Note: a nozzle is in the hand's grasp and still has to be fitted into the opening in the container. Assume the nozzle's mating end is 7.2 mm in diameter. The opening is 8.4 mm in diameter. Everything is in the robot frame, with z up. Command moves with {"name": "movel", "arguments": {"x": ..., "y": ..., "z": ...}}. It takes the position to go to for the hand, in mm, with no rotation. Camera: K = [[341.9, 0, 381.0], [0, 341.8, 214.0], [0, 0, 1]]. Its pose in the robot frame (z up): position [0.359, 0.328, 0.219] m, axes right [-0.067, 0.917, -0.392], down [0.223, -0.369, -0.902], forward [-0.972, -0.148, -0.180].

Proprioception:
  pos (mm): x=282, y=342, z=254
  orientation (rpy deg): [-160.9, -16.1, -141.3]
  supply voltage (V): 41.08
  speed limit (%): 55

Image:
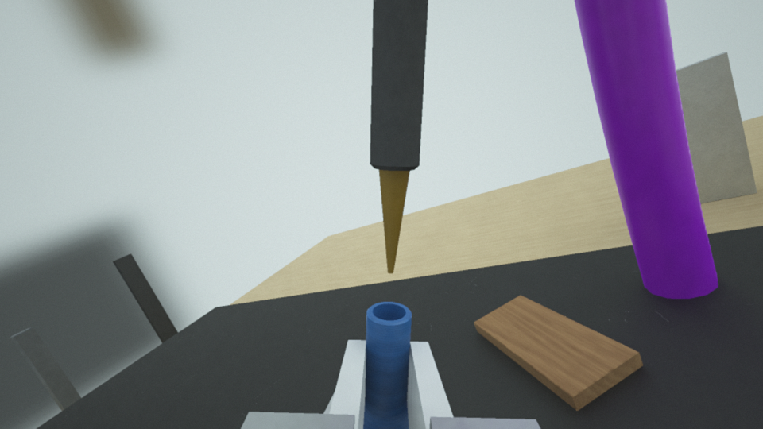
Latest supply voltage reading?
41.08 V
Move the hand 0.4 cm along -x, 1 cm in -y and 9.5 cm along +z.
{"name": "movel", "arguments": {"x": 278, "y": 332, "z": 349}}
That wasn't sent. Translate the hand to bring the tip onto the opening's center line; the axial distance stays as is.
{"name": "movel", "arguments": {"x": 282, "y": 342, "z": 254}}
